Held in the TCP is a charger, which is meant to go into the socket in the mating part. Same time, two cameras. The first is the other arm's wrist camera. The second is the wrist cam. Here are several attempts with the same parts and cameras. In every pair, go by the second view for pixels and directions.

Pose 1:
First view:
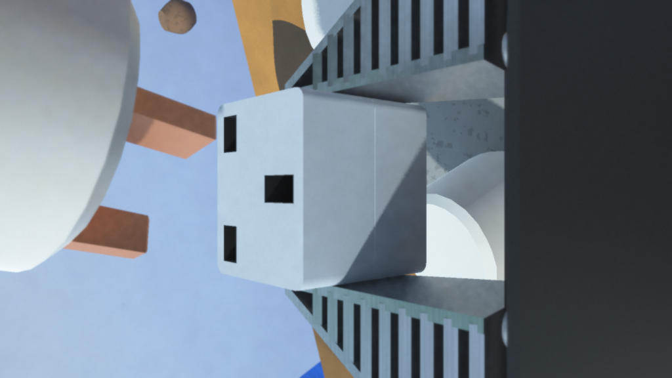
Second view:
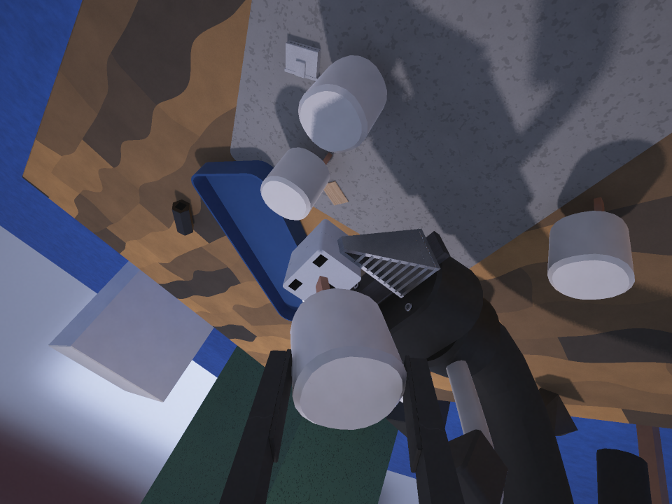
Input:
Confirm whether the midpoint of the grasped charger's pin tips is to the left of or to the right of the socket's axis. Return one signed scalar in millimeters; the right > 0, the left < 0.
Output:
6.9
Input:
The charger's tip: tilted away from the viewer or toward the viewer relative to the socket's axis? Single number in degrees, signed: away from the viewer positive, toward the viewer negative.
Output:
9
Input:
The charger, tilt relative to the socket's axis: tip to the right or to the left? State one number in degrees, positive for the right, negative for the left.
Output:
-10
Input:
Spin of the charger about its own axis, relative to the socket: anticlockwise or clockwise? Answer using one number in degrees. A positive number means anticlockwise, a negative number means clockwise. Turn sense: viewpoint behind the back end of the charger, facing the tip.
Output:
19
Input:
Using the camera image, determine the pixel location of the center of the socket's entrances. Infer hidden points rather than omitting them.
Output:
(321, 282)
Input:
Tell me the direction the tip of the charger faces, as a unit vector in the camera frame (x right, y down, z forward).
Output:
[-0.11, -0.45, 0.89]

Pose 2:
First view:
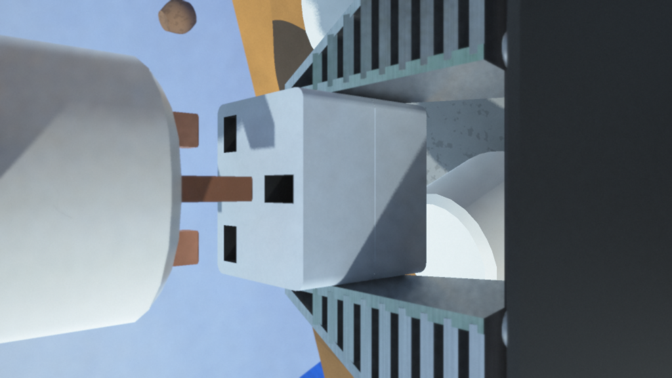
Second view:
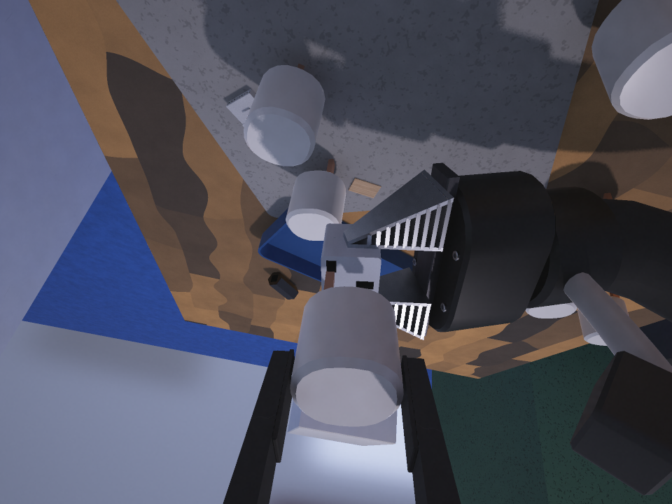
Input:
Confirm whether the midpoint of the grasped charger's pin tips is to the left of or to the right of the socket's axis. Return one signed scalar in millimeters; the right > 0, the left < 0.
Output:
0.0
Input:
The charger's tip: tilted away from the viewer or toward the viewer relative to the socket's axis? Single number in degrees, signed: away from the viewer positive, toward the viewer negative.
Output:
0
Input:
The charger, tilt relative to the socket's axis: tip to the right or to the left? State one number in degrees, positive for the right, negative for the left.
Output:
0
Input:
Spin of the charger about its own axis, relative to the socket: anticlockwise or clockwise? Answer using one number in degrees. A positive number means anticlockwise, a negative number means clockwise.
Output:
0
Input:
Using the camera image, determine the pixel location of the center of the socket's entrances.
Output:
(350, 284)
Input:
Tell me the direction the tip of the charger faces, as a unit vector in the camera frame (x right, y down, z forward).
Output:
[0.07, -0.57, 0.82]

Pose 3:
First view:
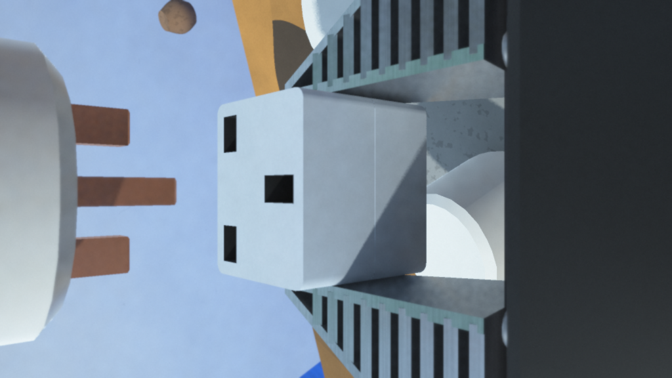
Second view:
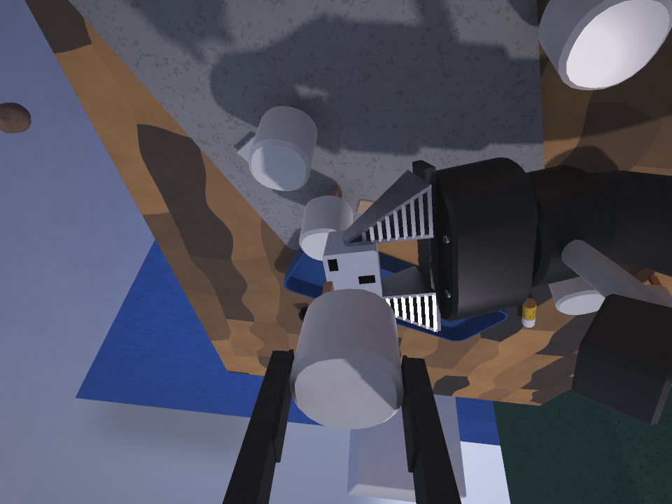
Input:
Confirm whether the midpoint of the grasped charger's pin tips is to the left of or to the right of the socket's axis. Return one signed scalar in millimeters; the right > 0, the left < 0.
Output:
0.1
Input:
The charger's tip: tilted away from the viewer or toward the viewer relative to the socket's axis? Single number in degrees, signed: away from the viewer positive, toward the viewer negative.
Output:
0
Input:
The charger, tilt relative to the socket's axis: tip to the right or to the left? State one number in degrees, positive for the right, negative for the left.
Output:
0
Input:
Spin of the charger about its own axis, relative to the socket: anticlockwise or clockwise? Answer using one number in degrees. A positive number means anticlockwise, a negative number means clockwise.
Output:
0
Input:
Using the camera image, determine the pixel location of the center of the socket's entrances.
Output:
(353, 280)
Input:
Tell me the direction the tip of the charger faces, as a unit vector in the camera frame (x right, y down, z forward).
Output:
[0.10, -0.46, 0.88]

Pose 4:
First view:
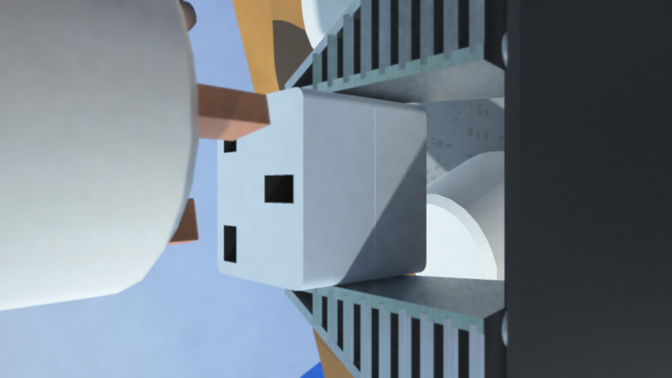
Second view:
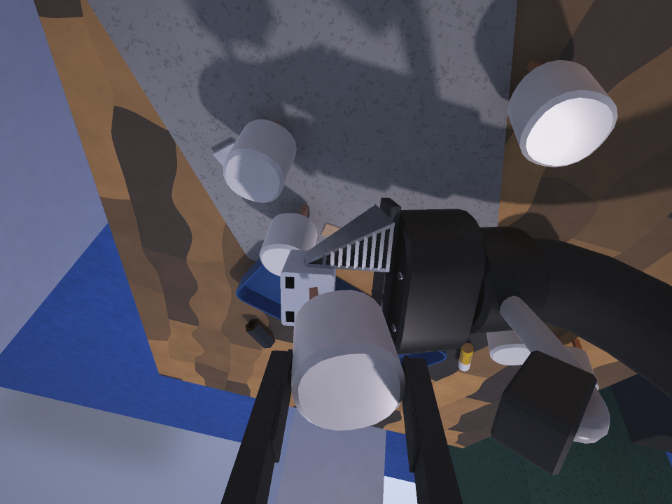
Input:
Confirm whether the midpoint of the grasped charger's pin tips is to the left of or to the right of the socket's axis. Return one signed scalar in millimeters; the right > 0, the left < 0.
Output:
16.4
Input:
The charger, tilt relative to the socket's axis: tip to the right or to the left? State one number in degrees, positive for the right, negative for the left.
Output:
-7
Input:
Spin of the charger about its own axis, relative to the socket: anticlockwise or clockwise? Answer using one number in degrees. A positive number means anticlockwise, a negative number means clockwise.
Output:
12
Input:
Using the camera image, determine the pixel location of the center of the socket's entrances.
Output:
(306, 301)
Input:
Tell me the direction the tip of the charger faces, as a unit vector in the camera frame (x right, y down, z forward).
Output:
[-0.05, -0.40, 0.91]
